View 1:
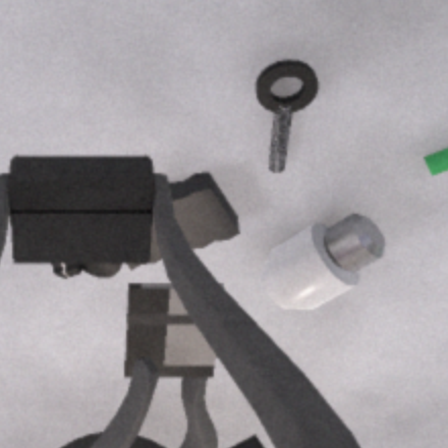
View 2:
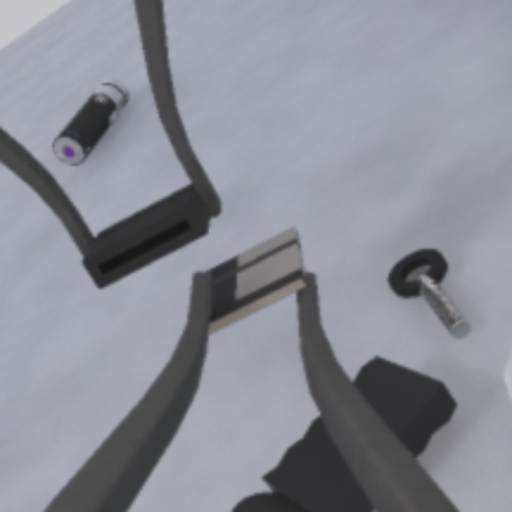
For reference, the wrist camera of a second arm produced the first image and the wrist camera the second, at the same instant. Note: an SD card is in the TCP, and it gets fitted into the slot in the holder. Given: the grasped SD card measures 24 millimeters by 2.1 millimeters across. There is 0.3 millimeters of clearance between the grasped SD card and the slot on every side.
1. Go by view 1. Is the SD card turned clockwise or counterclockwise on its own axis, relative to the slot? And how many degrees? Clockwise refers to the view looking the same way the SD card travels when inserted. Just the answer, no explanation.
0°
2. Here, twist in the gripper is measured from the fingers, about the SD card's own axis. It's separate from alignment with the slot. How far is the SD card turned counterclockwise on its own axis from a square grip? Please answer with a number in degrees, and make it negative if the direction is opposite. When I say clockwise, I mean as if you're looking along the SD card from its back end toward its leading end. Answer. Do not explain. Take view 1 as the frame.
29
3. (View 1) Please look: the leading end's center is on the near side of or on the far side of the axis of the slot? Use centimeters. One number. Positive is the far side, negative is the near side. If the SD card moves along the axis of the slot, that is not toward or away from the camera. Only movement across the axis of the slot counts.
1.02
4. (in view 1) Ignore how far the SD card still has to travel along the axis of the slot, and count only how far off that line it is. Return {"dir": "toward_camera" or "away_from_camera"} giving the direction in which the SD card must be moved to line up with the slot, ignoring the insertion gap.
{"dir": "toward_camera"}
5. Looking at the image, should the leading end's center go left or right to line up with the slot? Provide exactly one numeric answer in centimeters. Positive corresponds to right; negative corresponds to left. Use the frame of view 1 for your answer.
-2.29
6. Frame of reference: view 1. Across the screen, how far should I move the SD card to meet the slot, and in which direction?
22.9 mm to the left
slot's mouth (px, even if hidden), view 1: (81, 251)
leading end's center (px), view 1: (176, 285)
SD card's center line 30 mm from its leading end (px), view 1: (168, 369)
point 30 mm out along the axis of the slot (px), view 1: (81, 345)
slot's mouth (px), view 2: (144, 247)
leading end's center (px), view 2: (247, 254)
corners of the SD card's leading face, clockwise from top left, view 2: (196, 275), (294, 225), (298, 233), (201, 283)
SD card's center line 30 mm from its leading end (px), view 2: (245, 307)
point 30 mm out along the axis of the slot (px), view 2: (125, 293)
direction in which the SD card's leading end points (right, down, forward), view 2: [0.00, -0.32, 0.95]
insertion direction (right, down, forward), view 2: [0.00, -0.32, 0.95]
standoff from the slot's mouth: 1.76 cm
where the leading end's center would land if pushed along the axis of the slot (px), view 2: (248, 230)
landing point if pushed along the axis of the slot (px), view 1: (181, 229)
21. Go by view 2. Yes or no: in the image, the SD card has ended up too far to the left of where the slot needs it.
No
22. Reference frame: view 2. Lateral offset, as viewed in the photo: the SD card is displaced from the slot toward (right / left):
Right
